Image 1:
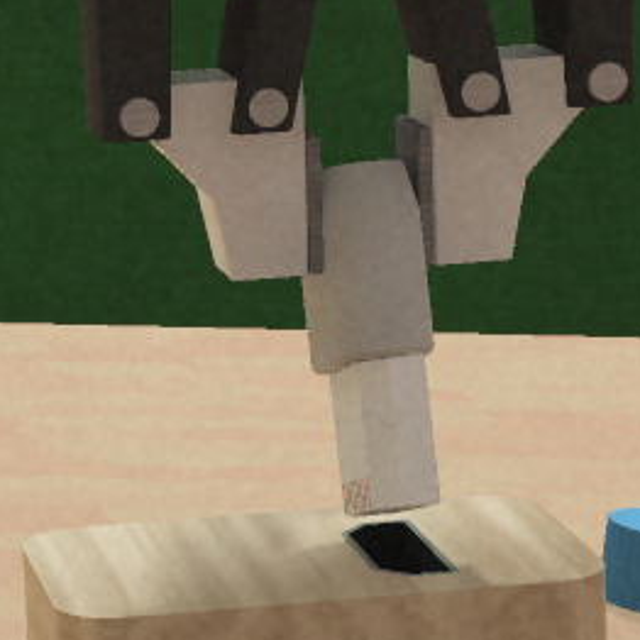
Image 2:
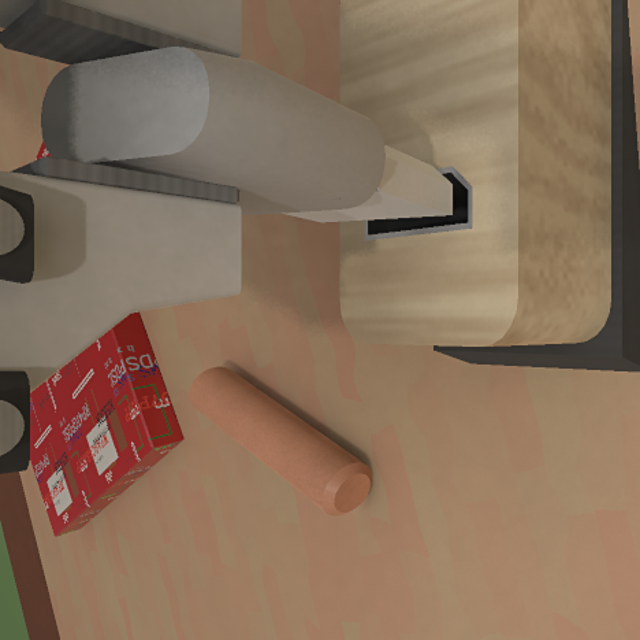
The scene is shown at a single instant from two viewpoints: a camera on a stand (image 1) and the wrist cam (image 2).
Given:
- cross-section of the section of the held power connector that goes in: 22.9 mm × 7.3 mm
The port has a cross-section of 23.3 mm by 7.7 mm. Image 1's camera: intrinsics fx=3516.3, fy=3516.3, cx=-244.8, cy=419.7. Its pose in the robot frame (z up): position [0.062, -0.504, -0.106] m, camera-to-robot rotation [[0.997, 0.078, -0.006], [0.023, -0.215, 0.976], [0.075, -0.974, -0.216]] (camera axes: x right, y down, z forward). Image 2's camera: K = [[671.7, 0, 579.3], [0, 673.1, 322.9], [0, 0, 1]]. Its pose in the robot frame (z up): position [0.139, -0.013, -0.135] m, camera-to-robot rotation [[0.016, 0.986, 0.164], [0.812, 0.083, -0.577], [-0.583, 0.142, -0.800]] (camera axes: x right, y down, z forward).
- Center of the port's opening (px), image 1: (395, 548)
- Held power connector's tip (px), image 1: (388, 511)
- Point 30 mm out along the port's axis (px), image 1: (388, 303)
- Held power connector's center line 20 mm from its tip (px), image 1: (370, 345)
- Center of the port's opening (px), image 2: (414, 204)
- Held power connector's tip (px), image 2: (385, 194)
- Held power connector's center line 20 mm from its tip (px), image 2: (286, 162)
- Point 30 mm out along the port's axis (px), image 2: (214, 168)
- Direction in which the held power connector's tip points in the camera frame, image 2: [0.33, 0.01, 0.95]
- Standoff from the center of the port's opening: 4.8 mm
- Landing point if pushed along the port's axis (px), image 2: (411, 199)
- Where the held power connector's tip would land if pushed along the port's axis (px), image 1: (389, 550)
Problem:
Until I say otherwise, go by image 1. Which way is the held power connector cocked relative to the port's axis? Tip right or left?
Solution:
Right
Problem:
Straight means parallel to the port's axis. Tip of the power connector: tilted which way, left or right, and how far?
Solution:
5° to the right
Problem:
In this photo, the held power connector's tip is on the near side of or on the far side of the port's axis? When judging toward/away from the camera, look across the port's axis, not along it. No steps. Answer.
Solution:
Near side
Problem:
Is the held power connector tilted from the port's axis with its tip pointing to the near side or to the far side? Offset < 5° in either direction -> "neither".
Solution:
Near side
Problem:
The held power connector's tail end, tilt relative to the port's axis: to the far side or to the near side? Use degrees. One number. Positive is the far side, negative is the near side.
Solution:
16
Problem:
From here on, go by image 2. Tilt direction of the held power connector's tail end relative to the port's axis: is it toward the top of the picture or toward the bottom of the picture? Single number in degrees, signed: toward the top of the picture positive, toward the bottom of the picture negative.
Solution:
5
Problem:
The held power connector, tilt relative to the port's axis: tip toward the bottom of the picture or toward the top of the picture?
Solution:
Down
